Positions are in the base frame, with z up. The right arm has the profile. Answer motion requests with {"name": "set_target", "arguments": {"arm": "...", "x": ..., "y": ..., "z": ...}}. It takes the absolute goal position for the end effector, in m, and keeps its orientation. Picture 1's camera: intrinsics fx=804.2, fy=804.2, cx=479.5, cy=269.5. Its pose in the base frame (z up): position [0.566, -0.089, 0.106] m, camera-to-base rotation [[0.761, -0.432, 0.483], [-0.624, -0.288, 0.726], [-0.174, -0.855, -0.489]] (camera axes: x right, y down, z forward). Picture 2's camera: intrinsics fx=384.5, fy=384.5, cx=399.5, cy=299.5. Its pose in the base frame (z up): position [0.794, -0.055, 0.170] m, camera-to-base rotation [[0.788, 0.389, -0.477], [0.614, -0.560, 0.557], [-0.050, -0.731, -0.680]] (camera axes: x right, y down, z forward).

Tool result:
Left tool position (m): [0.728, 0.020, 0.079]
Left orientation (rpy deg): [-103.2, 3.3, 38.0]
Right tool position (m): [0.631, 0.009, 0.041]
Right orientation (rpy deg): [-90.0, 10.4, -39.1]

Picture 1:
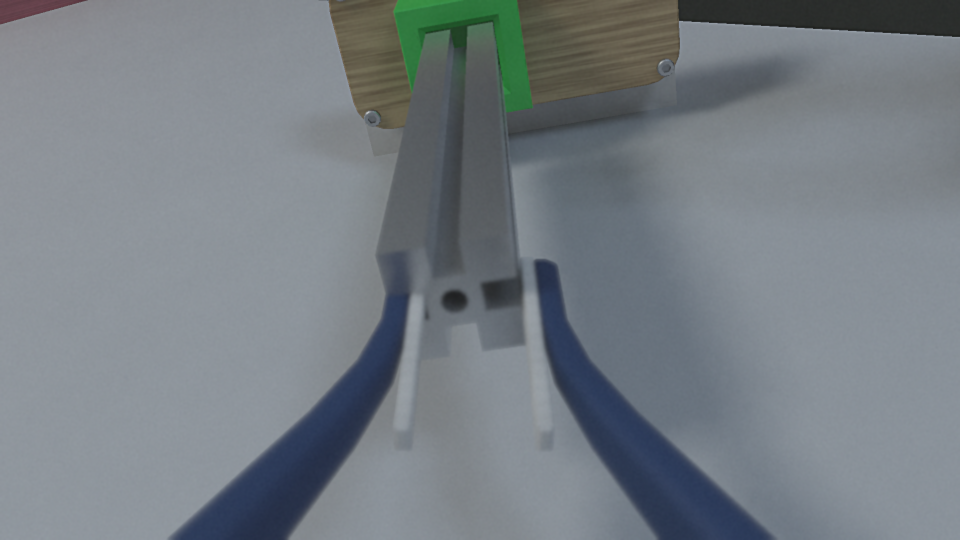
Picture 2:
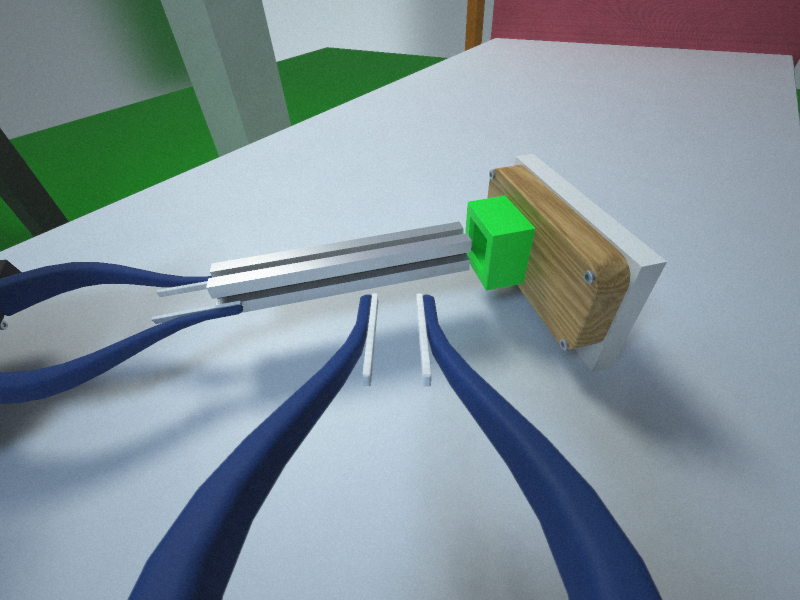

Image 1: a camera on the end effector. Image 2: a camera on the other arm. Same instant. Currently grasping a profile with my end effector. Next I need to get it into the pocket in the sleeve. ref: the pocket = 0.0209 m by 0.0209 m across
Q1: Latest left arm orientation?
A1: [-103.2, 3.3, 38.0]
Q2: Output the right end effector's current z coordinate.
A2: 0.041 m
